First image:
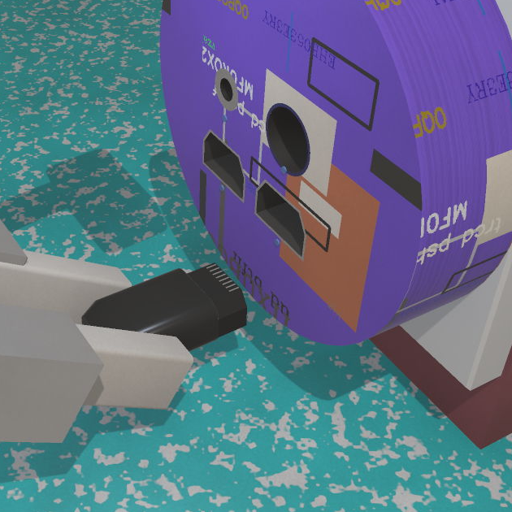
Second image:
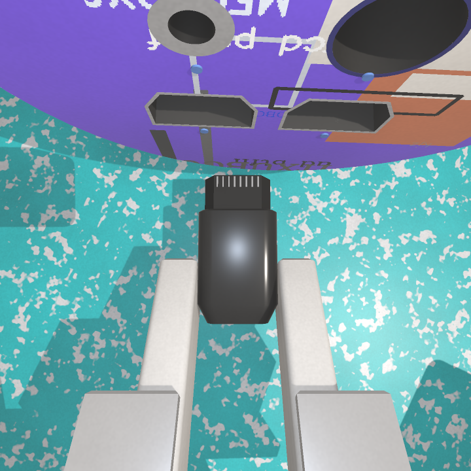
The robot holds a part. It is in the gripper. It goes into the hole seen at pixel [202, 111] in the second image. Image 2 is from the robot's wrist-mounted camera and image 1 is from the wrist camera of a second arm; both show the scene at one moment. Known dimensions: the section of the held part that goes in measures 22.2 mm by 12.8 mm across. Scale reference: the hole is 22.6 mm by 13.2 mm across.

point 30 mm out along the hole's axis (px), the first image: [134, 191]
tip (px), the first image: [228, 290]
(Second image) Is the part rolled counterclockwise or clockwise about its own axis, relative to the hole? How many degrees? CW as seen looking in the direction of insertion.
counterclockwise, 3°
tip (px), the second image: [237, 180]
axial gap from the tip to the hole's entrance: 3 mm
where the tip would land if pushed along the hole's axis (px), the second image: [237, 173]
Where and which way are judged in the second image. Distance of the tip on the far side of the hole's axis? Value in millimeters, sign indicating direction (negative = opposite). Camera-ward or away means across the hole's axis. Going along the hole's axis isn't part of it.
43
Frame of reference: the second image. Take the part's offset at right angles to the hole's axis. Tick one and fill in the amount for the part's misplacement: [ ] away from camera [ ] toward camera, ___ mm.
Away from camera, 43 mm
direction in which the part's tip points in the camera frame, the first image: [0.88, -0.32, 0.36]
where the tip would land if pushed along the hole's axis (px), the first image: [234, 287]
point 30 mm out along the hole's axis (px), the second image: [197, 249]
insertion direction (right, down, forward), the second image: [0.02, -0.99, 0.12]
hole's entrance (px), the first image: [223, 162]
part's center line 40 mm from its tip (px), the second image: [237, 297]
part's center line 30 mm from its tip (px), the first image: [146, 324]
